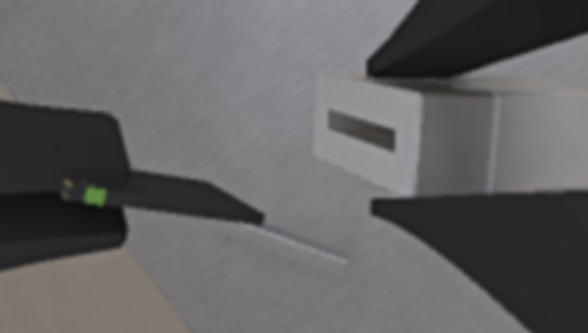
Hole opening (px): (359, 129)
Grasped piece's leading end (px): (234, 202)
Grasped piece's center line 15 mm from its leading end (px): (153, 189)
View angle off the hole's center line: 63°
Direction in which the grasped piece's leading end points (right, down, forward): [0.86, 0.14, 0.49]
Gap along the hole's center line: 22.3 mm
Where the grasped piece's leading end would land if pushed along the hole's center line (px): (349, 194)
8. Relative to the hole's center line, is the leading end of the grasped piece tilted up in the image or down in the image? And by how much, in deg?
Down, 12°
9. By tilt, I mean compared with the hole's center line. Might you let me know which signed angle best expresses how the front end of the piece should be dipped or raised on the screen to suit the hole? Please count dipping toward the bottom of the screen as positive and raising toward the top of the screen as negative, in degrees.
-12°
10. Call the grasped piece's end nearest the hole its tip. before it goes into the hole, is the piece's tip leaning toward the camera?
no
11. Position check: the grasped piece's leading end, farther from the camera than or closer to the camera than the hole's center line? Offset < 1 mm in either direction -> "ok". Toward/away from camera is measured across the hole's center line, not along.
Farther
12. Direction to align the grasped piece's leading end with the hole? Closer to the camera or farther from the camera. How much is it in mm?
Closer, 5.0 mm
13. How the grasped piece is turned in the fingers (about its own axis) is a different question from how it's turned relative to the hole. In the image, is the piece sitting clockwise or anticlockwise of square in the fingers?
anticlockwise
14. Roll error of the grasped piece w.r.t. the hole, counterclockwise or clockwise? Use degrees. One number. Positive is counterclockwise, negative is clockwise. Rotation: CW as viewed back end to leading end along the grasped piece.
0
